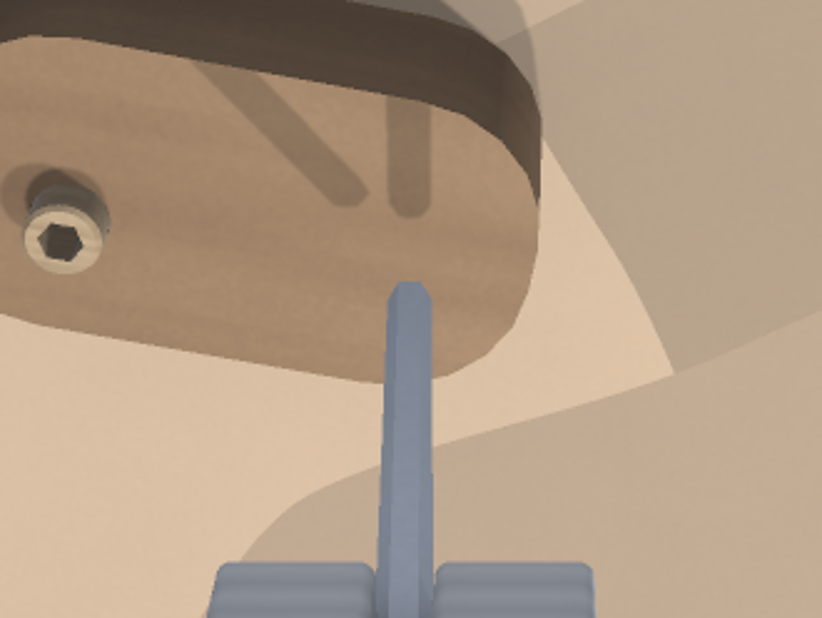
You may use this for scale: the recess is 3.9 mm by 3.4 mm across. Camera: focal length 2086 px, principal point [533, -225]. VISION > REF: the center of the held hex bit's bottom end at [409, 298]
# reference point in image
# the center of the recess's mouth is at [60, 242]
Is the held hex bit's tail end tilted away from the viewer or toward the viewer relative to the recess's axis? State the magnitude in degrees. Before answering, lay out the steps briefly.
Leading end at [409, 298]
30 mm back along its center line: [406, 503]
If it were straight, that would be at [376, 561]
The difference has a component of 58.9 px toward the viewer
At about 12.08 px/mm, that's 58.9 / 12.08 = 4.9 mm
Its tail end leans asin(4.9 / 30) = 9° that way, so its leading end points away from the viewer
=> toward, 9 degrees
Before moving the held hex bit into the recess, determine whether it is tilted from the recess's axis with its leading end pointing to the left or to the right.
left
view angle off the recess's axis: 36 degrees
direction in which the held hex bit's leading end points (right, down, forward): [-0.05, -0.21, 0.98]
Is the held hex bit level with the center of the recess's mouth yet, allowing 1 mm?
no
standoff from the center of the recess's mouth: 4.1 mm
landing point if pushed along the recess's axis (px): [413, 268]
